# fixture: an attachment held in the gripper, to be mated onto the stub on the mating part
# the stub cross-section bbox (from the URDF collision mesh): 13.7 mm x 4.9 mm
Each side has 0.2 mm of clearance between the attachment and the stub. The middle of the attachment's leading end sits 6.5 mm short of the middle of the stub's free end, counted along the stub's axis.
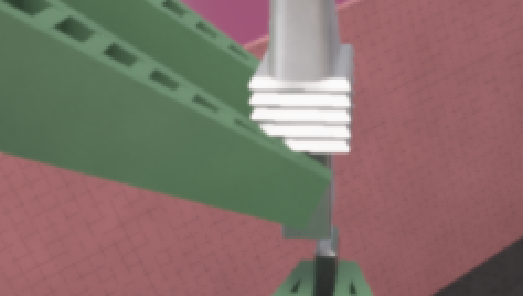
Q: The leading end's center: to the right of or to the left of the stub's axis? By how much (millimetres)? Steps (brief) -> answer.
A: Leading end at [309, 219], stub at [326, 236]
Gap along the axis ≈ 6.5 mm
Pushed straight on, it lands at [310, 245]
Its miss has a component of 16.7 px left
Scale that way ≈ 4.42 px/mm
Offset = 16.7 / 4.42 = 3.8 mm
Answer: Left, 3.8 mm

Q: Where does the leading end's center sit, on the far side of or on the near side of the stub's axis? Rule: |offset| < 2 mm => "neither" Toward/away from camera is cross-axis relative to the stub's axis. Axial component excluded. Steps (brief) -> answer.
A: Leading end at [309, 219], stub at [326, 236]
Gap along the axis ≈ 6.5 mm
Pushed straight on, it lands at [310, 245]
Its miss has a component of 8.4 px to the near side
Scale that way ≈ 2.11 px/mm
Offset = 8.4 / 2.11 = 4.0 mm
Answer: Near side

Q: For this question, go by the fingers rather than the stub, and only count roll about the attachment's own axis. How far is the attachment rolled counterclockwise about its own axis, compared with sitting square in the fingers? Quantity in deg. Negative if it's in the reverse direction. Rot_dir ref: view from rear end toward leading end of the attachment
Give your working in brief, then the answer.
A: Across its leading end, its midline runs from [286, 218] to [332, 219]
Square in the fingers, that would run from [286, 218] to [332, 219]
So it's rolled about 0°
Answer: 0

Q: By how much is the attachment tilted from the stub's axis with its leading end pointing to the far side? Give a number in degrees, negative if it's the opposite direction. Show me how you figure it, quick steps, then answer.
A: If it were straight, the attachment would be seen about 63° from end-on
It's seen about 63° from end-on
Its rear end leans 63 - 63 = 0°
Answer: 0

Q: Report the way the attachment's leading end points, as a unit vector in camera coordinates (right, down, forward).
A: [-0.01, 0.85, 0.53]

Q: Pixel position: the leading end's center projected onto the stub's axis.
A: [326, 210]
